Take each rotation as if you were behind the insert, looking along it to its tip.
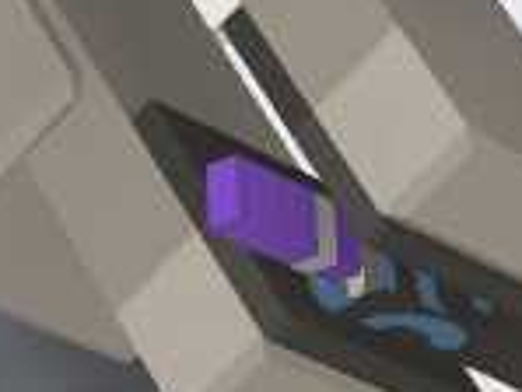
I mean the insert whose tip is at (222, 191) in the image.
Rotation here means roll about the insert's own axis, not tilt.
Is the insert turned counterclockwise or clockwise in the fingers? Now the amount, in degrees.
Counterclockwise, 28°
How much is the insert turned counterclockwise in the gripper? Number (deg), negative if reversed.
28
